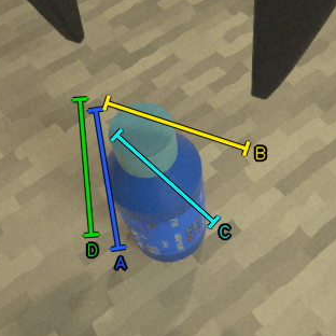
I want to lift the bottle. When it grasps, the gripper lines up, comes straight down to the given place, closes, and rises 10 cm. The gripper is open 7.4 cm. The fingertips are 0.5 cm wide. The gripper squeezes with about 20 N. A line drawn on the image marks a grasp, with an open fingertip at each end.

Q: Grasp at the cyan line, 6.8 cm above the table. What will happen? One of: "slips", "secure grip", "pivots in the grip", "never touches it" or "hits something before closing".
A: secure grip
